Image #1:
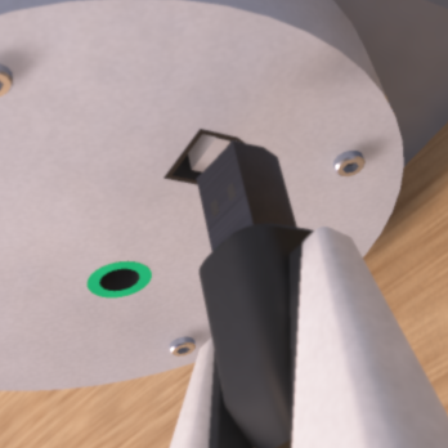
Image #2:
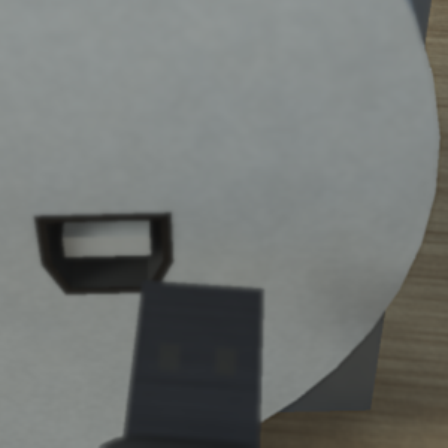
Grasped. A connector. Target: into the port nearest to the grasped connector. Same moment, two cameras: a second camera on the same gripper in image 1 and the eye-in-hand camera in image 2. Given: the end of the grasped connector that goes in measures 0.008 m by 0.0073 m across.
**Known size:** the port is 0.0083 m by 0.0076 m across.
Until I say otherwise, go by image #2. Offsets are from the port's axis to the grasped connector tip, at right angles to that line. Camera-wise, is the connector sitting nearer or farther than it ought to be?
nearer
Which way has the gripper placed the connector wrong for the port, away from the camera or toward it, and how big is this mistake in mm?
Toward the camera, 2.0 mm.
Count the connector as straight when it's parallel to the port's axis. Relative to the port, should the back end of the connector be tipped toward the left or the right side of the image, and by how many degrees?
Toward the right side, 5.3 degrees
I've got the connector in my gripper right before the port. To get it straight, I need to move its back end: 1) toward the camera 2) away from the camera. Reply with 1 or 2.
1
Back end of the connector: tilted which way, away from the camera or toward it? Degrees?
Away from the camera, 2.7°
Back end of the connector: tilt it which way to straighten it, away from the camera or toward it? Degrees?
Toward the camera, 2.7°
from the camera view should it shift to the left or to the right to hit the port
to the left
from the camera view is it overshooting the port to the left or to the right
to the right
